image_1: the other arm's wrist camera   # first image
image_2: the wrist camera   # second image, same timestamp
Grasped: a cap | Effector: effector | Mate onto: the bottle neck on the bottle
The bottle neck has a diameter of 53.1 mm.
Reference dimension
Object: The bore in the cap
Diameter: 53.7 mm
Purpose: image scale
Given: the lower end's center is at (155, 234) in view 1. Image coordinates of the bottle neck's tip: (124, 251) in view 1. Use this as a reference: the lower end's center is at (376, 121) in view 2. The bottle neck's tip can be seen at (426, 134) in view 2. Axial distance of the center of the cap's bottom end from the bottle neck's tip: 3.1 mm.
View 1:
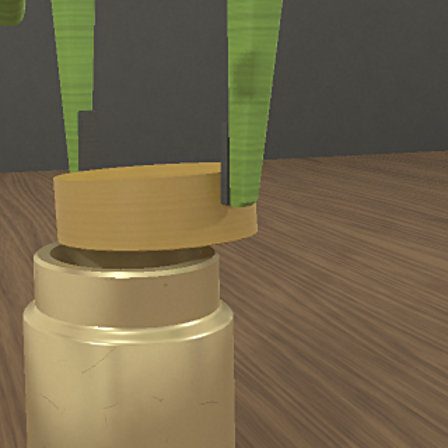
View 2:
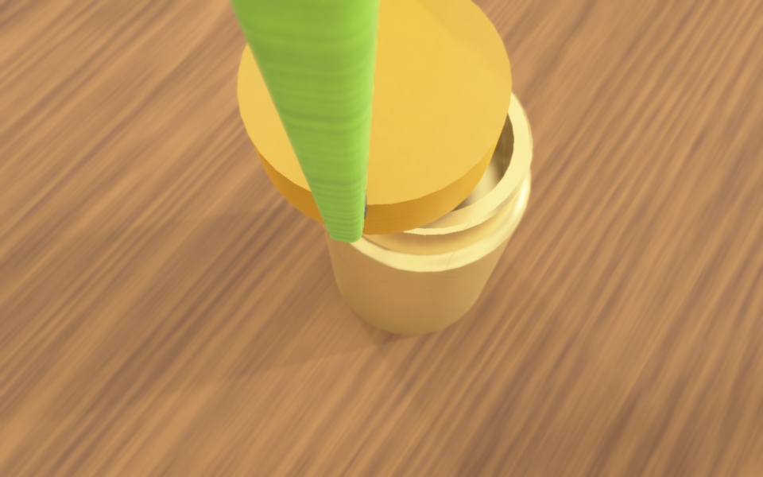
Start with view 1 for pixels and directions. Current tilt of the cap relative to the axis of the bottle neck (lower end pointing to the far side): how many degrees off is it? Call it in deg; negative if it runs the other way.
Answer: -3
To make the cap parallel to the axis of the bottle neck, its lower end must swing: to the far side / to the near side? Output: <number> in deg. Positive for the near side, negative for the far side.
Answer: -3
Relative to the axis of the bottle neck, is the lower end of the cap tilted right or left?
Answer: right
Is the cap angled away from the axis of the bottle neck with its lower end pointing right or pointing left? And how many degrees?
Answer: right, 3°
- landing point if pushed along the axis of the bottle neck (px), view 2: (376, 128)
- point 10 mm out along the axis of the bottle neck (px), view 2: (429, 111)
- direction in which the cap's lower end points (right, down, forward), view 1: [0.07, 1.00, 0.02]
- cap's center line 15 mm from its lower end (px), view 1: (152, 184)
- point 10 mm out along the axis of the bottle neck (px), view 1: (123, 216)
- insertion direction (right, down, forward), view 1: [0.03, 1.00, 0.08]
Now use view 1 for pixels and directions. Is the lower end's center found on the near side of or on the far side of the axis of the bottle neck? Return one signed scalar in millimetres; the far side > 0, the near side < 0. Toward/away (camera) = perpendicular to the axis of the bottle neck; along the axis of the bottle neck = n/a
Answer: 8.7
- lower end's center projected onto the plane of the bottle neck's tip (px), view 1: (156, 244)
